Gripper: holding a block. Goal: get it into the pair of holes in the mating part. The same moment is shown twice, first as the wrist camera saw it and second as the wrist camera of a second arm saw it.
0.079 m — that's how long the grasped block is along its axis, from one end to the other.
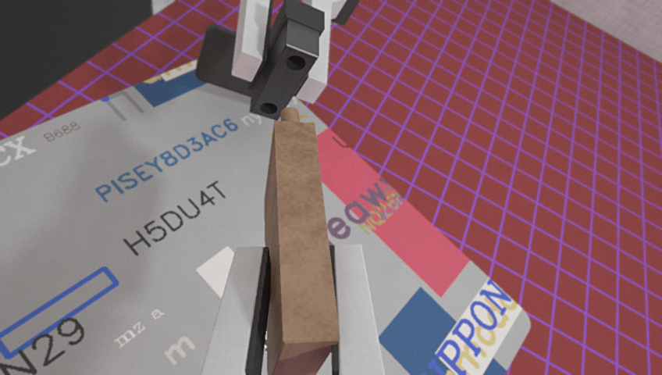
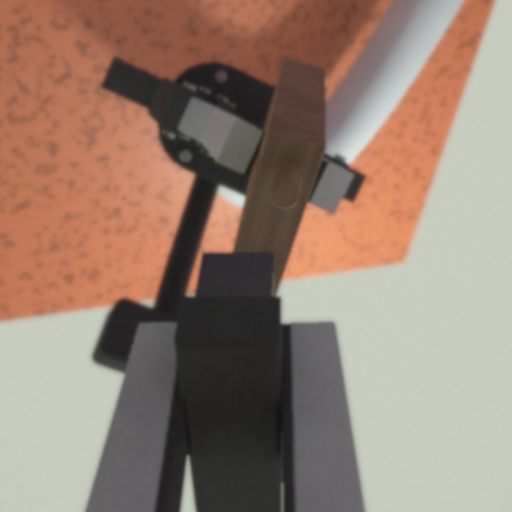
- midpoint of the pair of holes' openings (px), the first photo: (281, 87)
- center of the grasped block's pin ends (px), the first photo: (285, 139)
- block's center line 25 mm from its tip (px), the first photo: (288, 196)
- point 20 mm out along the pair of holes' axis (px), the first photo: (278, 129)
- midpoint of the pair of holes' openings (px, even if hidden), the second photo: (242, 334)
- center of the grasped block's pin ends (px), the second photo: (266, 252)
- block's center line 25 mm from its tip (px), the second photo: (274, 201)
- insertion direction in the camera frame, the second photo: [-0.02, 0.56, -0.83]
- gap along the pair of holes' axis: 20.4 mm
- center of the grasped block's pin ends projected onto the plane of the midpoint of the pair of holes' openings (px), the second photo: (263, 319)
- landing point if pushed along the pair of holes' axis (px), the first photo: (287, 97)
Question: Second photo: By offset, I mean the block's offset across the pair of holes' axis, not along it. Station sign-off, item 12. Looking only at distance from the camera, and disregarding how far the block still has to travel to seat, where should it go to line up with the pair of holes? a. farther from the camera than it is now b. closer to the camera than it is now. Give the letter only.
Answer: a
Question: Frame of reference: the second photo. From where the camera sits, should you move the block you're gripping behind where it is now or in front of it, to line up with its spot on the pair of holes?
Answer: Behind
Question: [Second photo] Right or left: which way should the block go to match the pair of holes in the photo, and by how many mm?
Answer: Left, 3.7 mm
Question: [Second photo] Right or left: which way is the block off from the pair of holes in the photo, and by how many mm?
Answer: Right, 3.7 mm
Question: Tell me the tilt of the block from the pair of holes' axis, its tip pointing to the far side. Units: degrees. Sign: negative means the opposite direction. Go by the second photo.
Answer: -7
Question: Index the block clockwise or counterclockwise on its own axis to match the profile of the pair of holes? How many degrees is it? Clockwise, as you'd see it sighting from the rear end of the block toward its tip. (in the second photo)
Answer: 16° clockwise
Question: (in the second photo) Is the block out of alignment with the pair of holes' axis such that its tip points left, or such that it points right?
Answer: left
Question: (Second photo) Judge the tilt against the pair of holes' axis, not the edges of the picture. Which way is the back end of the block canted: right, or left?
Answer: It's canted right.
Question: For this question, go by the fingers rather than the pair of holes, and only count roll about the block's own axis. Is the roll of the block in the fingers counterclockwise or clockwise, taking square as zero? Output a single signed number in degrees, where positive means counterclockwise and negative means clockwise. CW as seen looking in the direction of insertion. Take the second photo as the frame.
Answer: -11
